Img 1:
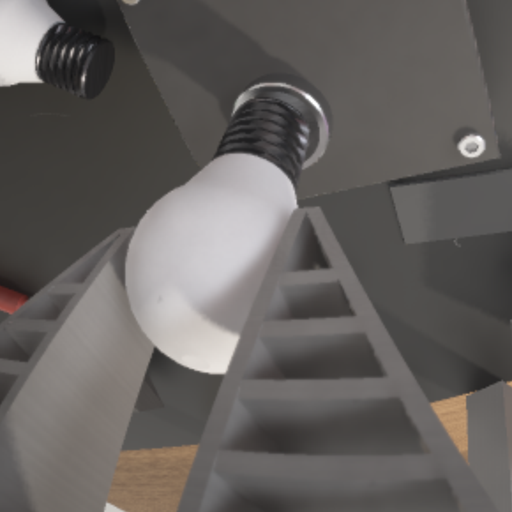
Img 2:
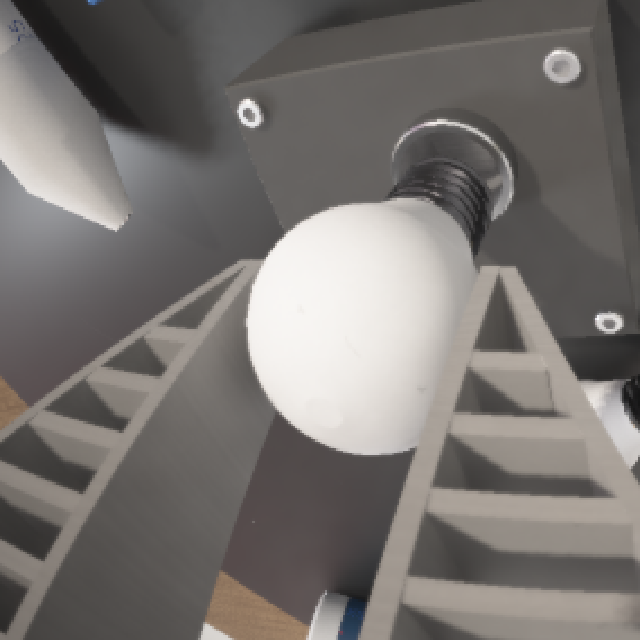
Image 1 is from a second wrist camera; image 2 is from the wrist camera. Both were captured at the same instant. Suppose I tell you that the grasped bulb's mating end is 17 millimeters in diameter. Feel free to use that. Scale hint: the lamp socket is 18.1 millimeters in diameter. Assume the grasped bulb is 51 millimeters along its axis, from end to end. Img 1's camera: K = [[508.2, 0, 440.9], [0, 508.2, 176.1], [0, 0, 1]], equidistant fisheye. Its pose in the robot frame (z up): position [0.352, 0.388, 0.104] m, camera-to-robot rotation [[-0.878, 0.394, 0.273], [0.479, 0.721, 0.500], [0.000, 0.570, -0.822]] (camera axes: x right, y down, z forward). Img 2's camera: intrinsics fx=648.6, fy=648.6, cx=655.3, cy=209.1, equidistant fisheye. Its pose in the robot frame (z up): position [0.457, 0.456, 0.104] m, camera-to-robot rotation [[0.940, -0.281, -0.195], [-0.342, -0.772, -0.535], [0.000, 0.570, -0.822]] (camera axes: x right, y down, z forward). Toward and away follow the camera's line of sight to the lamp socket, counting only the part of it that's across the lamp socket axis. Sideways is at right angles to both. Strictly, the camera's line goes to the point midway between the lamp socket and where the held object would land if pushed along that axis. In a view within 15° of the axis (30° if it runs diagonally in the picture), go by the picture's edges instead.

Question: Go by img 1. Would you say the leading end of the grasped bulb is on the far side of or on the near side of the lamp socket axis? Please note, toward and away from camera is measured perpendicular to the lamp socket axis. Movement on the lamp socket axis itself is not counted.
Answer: Near side
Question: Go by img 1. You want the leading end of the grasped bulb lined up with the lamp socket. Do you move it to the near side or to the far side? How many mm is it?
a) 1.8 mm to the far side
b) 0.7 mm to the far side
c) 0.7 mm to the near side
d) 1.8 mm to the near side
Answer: a
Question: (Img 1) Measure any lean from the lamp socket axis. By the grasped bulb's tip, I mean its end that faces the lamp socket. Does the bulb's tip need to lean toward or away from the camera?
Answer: It needs to lean away from the camera.
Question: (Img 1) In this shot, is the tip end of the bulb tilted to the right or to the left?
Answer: It's tilted to the left.
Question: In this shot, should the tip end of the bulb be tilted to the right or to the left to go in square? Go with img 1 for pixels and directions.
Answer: It should be tilted to the right.
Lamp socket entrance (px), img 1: (278, 130)
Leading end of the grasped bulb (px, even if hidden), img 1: (271, 129)
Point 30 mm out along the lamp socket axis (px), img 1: (230, 223)
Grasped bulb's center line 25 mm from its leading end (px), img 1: (237, 223)
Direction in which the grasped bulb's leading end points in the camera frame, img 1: [-0.01, -0.69, 0.72]
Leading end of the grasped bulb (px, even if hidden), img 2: (446, 201)
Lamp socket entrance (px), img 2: (450, 179)
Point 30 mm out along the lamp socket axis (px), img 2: (394, 301)
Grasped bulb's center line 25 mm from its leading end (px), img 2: (397, 281)
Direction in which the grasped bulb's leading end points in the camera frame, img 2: [-0.02, -0.43, 0.90]
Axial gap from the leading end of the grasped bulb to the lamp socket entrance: 3.2 mm
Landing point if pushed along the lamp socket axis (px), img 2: (451, 190)
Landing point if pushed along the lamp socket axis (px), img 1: (275, 121)
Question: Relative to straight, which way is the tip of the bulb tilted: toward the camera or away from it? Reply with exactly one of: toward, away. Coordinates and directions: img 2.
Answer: away
